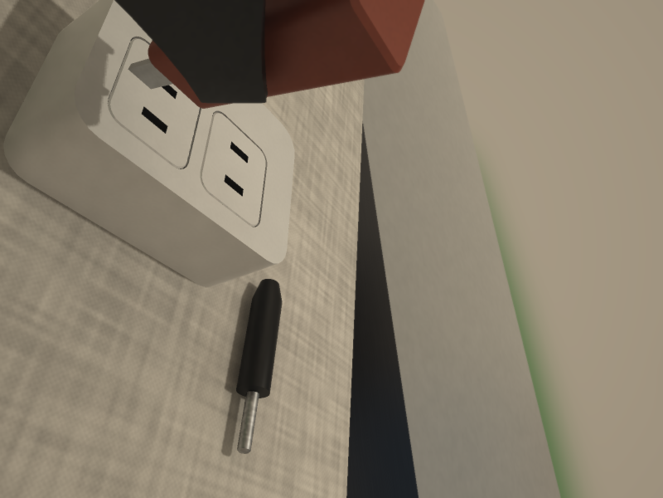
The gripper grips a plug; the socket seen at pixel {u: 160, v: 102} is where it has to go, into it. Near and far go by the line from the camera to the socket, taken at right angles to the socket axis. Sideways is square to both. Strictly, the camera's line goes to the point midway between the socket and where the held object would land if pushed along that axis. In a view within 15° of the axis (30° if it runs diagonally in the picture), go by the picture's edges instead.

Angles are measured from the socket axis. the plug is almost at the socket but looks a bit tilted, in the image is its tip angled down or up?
its tip is angled up.
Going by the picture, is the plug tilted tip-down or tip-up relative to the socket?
tip-up
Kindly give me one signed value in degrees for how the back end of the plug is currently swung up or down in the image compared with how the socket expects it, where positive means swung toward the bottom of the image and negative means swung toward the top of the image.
+10°
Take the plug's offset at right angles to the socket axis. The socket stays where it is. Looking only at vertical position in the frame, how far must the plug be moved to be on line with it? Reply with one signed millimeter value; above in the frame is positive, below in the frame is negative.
-9.6 mm
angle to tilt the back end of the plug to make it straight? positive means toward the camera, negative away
-18°
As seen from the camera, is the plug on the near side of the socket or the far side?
near
